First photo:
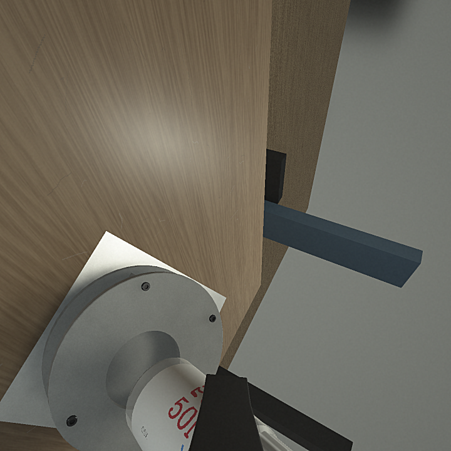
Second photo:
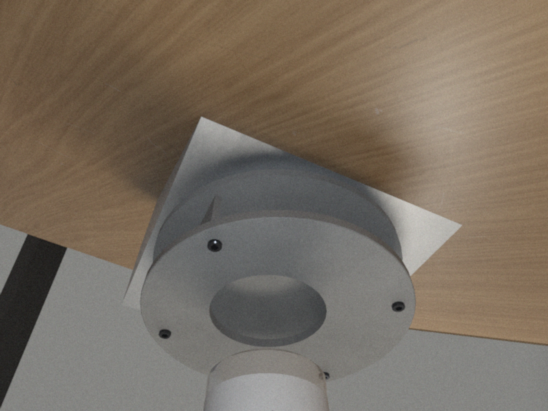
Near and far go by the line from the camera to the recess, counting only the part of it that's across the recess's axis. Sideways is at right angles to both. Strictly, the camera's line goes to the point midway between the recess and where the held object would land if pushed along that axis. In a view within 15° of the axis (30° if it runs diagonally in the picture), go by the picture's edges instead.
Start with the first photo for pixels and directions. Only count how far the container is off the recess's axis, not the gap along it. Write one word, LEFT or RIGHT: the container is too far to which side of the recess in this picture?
LEFT
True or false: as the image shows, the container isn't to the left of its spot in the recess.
False
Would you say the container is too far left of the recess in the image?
Yes
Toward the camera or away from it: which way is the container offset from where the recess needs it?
Toward
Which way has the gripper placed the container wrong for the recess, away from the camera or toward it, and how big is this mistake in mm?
Toward the camera, 1.7 mm.
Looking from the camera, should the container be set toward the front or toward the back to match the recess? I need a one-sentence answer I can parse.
It should be set toward the back.
